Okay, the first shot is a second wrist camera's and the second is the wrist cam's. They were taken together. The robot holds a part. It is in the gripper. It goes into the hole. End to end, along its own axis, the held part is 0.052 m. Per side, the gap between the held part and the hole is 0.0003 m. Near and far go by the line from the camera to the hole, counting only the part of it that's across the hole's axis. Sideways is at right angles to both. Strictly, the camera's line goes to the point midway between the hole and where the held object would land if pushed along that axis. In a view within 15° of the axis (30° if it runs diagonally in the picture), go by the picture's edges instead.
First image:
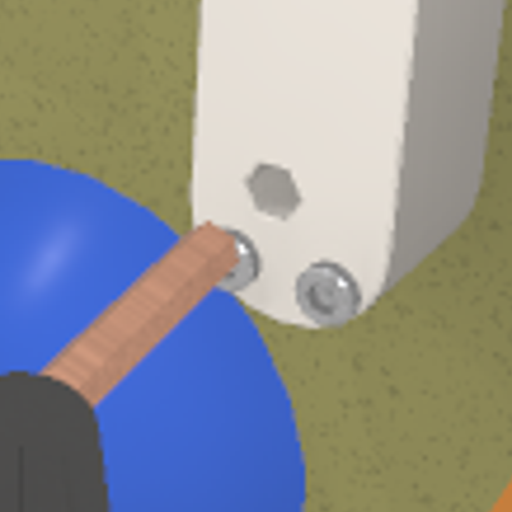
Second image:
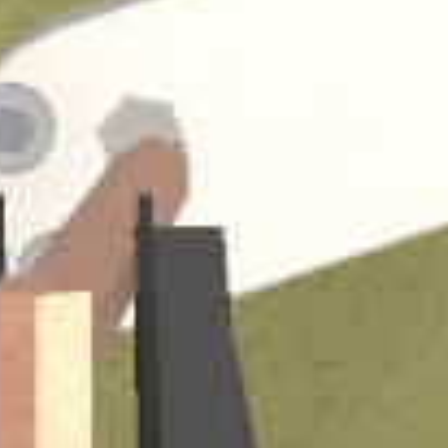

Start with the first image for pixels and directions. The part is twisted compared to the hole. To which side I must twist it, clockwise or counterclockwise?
Counterclockwise
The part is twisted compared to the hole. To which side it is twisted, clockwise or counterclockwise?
Clockwise
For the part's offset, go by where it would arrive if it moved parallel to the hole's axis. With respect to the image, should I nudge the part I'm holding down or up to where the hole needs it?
up
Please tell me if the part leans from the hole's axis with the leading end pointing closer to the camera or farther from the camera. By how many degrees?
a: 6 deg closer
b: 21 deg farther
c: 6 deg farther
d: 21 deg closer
a
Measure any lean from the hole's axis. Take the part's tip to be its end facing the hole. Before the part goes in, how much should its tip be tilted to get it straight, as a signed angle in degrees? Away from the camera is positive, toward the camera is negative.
+6°
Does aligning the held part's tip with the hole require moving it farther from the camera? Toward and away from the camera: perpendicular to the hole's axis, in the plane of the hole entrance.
yes
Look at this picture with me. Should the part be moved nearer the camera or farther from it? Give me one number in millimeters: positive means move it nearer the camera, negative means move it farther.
-0.9 mm
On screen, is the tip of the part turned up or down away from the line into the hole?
up
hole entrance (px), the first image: (271, 193)
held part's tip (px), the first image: (216, 244)
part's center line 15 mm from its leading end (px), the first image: (122, 334)
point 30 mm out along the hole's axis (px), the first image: (90, 325)
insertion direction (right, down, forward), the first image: [0.60, -0.34, 0.72]
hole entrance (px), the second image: (140, 139)
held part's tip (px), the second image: (152, 174)
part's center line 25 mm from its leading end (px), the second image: (106, 246)
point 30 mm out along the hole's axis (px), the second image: (154, 190)
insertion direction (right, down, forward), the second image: [0.00, 0.02, 1.00]
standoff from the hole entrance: 12.0 mm
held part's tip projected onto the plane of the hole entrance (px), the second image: (147, 155)
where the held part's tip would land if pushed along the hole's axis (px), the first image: (282, 195)
